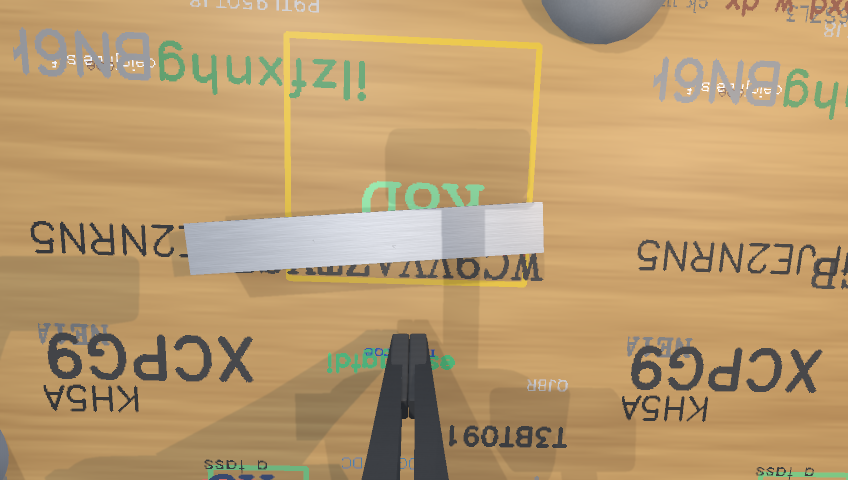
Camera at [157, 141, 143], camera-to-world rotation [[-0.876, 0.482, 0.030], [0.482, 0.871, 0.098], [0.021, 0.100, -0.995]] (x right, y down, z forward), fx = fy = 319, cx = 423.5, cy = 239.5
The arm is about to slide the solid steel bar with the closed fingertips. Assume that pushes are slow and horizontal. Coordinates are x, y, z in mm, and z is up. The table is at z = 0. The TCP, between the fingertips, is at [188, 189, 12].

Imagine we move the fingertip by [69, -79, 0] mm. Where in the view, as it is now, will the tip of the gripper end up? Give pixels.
[167, 260]

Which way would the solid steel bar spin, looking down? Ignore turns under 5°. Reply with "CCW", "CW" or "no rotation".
no rotation
